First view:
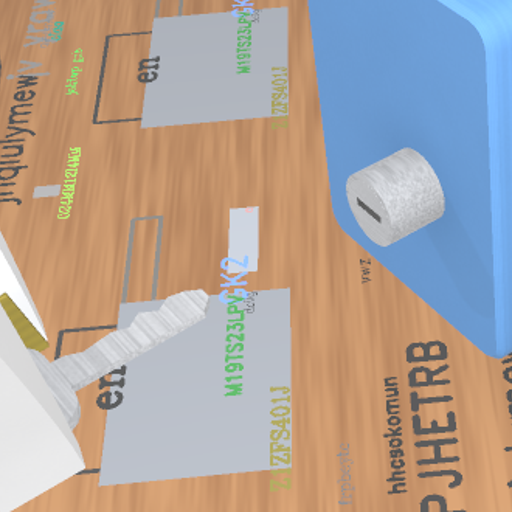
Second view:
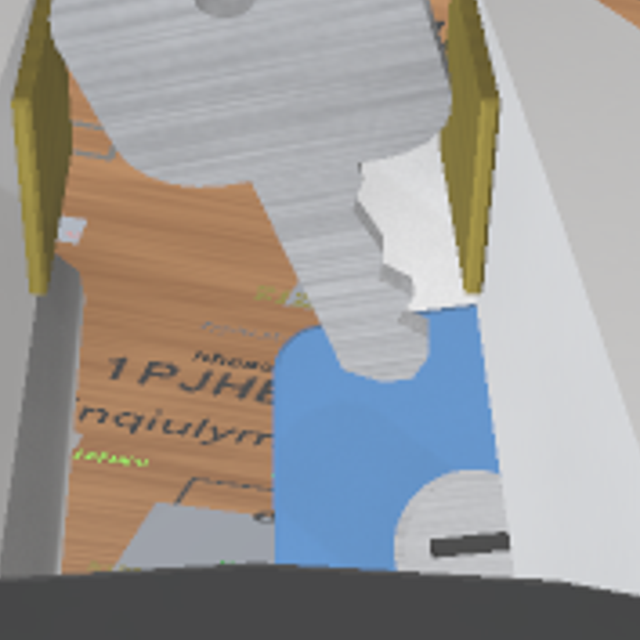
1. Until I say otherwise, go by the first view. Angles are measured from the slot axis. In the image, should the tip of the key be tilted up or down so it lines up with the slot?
down

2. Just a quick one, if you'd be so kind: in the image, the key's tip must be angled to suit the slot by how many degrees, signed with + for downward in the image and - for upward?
+2°
